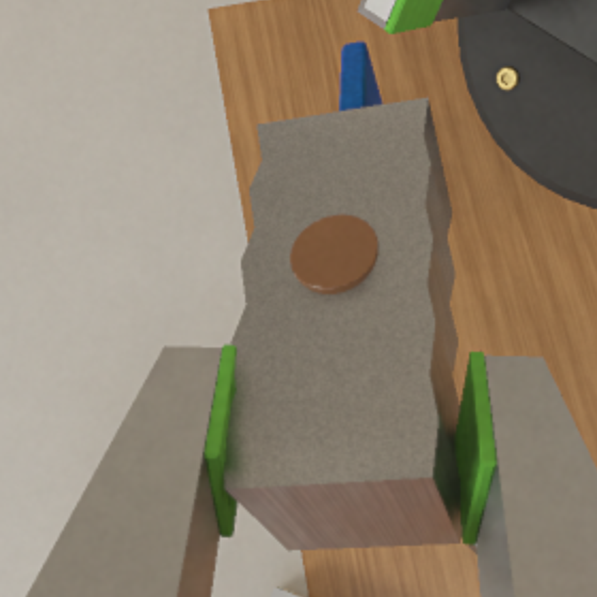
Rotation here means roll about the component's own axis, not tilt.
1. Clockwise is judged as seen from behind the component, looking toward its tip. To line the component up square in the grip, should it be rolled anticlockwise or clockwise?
Clockwise
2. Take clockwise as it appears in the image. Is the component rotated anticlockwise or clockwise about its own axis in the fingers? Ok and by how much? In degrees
Anticlockwise, 14 degrees
